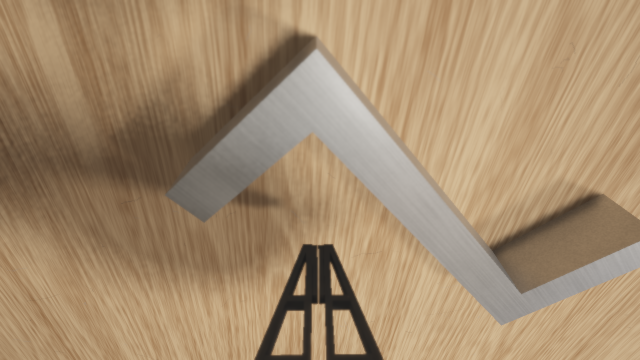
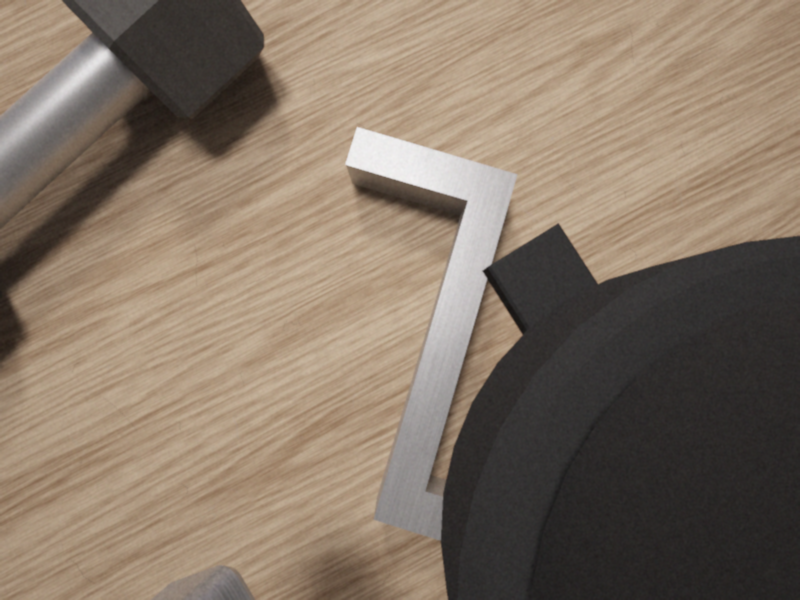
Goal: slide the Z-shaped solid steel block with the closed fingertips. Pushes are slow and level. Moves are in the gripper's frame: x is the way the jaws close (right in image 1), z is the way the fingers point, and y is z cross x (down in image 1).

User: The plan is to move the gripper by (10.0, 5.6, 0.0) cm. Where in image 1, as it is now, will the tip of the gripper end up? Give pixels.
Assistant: (536, 335)

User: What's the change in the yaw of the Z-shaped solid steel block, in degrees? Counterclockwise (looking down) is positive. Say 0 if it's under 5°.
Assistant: 0
